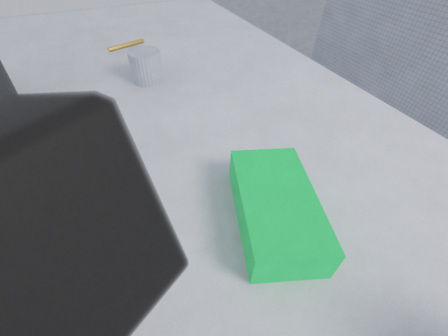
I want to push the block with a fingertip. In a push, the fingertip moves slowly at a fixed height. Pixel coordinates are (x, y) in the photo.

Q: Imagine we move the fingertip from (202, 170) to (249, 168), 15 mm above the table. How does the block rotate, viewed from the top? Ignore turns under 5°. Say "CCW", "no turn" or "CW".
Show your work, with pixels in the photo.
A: In the photo, it goes mostly right.
The center of mass is at (275, 206). Projected to the push's height, it's at (276, 202).
The push's line passes above the center of mass.
Pushing right, above the center of mass, turns it clockwise.
Answer: CW
